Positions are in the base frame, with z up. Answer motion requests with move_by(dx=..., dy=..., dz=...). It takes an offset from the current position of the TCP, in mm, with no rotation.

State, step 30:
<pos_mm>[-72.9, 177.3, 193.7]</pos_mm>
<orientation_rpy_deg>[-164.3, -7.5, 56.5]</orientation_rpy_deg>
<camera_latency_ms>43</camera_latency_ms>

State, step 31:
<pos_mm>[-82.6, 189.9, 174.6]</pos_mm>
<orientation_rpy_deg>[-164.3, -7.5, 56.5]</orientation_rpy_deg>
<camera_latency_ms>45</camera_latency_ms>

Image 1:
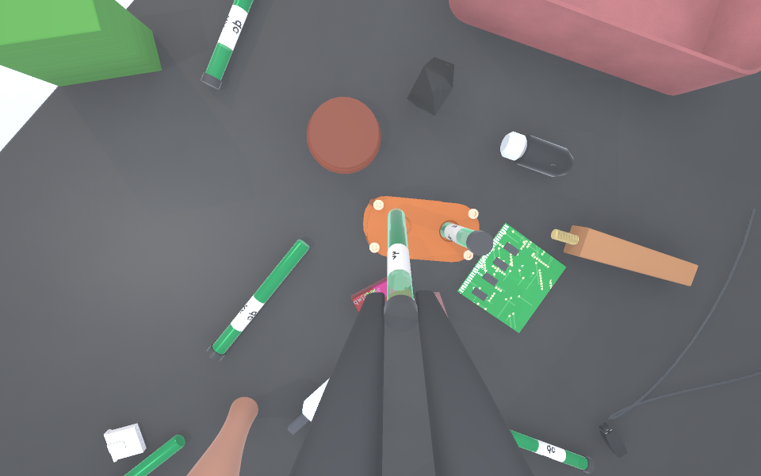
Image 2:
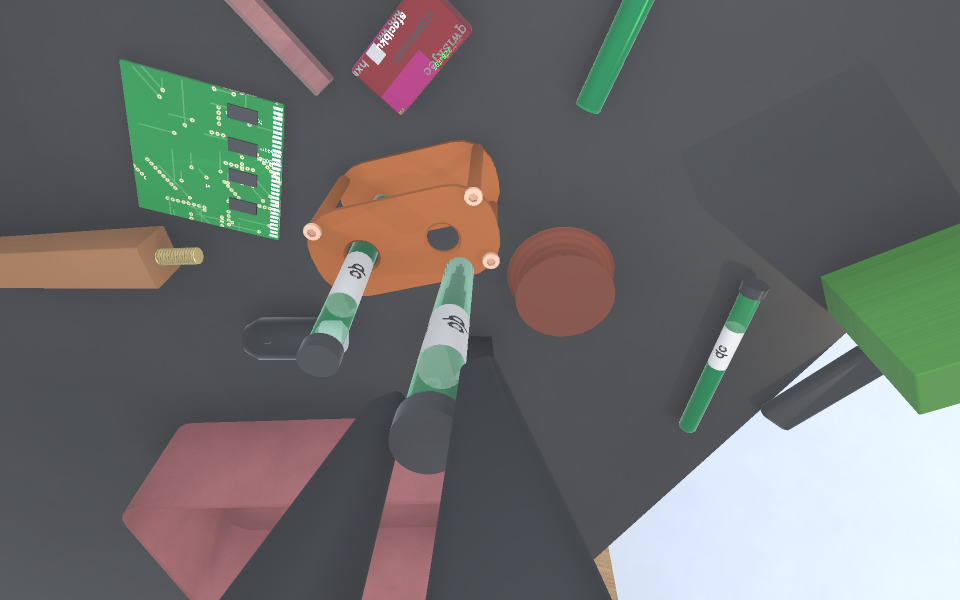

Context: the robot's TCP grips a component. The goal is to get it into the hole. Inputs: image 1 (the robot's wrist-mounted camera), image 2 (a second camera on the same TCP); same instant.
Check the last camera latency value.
45 ms
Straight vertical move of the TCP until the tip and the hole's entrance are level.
move_by(dx=0.0, dy=0.0, dz=-11.8)
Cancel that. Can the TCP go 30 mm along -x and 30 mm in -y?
move_by(dx=-30.0, dy=-30.0, dz=0.0)
